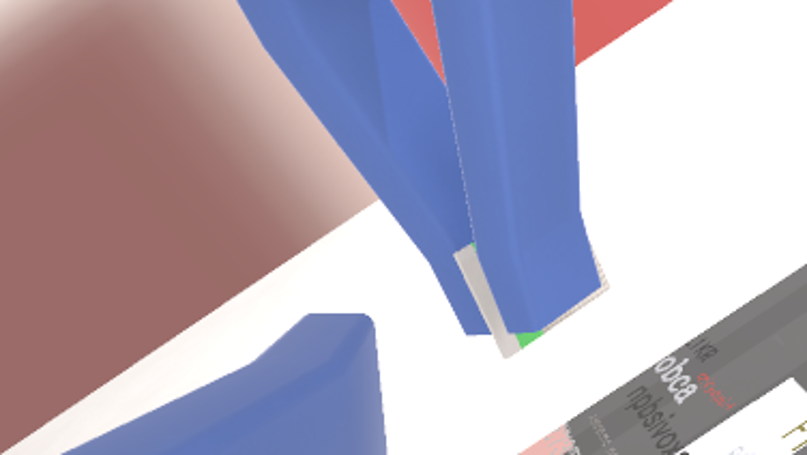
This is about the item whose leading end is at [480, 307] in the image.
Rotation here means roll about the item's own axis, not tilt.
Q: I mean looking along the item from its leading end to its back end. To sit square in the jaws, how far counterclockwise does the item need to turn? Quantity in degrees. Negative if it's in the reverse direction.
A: -5
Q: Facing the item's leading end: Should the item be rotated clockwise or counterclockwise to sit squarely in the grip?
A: Clockwise
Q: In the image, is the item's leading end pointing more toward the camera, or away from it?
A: Toward
